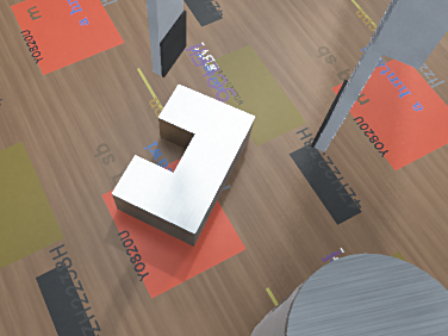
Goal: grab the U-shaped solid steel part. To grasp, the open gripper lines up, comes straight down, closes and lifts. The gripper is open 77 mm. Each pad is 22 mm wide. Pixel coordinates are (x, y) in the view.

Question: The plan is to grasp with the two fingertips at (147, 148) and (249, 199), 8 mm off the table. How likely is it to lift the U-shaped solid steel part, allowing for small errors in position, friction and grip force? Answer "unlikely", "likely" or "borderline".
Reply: likely
